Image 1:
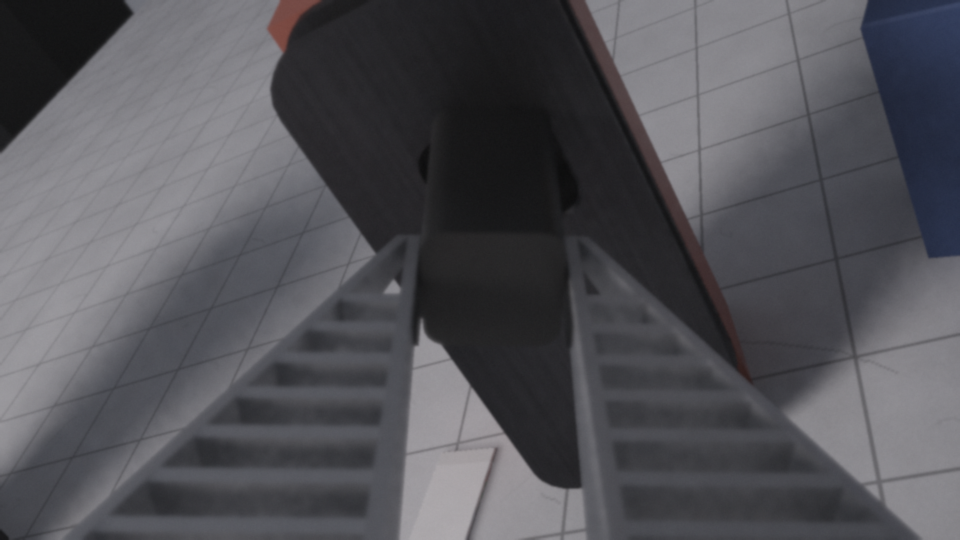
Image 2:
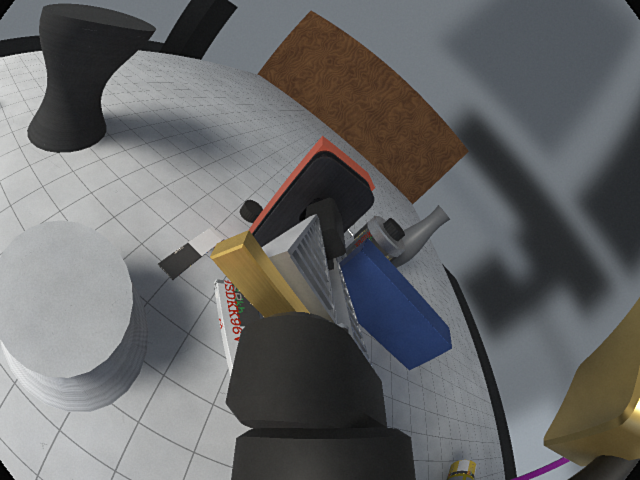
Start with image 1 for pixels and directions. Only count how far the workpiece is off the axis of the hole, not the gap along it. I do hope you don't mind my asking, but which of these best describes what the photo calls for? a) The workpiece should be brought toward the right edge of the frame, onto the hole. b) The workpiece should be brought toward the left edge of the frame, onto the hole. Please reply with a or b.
a

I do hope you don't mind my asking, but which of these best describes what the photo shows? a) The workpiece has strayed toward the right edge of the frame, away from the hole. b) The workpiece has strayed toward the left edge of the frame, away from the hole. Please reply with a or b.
b

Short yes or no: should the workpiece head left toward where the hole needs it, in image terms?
No

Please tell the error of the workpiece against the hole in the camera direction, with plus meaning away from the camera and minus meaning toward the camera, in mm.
-3.8 mm

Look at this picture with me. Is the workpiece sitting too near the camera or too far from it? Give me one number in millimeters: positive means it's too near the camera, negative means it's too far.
+3.8 mm

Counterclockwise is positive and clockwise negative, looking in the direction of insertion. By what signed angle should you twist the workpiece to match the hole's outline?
+28°

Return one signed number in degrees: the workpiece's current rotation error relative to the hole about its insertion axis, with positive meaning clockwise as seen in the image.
28

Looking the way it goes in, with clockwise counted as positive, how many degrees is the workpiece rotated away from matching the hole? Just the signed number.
+28
